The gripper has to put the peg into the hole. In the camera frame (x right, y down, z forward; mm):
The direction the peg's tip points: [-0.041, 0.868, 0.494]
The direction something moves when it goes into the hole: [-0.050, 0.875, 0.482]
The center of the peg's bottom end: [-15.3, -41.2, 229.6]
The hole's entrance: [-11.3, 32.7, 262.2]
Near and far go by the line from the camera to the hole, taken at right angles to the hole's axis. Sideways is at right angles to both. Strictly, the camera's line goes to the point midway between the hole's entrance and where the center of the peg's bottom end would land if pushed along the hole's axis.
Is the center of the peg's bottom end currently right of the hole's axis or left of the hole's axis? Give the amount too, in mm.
7.8 mm left
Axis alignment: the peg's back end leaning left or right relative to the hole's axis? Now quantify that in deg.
1° left
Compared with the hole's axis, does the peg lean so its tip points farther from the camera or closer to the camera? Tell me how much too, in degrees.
1° farther
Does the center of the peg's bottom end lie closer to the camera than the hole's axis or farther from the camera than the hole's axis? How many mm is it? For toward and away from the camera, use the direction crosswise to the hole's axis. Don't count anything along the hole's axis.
7.4 mm farther
